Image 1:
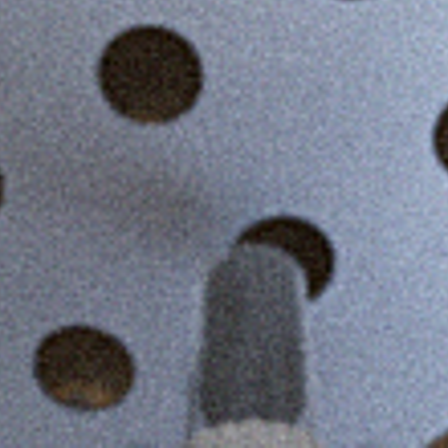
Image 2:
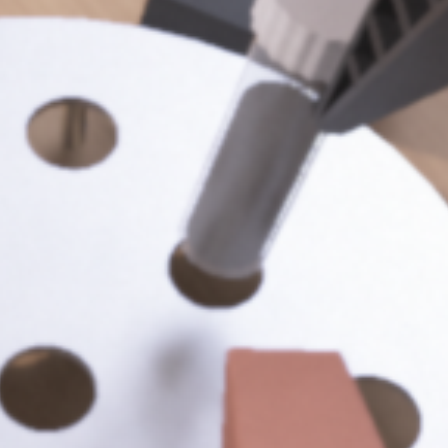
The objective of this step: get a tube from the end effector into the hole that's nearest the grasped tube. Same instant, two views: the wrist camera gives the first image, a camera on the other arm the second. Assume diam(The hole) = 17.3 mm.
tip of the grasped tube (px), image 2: (222, 242)
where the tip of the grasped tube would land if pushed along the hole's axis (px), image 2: (212, 293)
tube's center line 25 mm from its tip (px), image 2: (266, 145)
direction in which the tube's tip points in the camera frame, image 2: [-0.20, 0.51, 0.84]
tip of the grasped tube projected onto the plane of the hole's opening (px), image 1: (251, 255)
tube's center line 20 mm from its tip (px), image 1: (251, 352)
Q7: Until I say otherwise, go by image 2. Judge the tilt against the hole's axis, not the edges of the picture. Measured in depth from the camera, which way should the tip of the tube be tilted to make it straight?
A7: Away from the camera
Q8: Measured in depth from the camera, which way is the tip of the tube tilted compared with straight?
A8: Toward the camera
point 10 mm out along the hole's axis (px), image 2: (222, 235)
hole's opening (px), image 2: (216, 269)
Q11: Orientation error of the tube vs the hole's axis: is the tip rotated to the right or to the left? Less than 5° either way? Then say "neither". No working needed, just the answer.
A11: left
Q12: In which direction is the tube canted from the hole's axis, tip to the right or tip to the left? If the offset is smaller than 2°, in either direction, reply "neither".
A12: left
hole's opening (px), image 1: (282, 263)
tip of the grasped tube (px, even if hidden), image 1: (250, 284)
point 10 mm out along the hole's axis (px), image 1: (283, 282)
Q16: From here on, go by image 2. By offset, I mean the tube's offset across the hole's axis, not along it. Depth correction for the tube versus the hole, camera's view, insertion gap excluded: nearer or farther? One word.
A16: farther
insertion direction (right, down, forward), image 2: [-0.04, 0.48, 0.87]
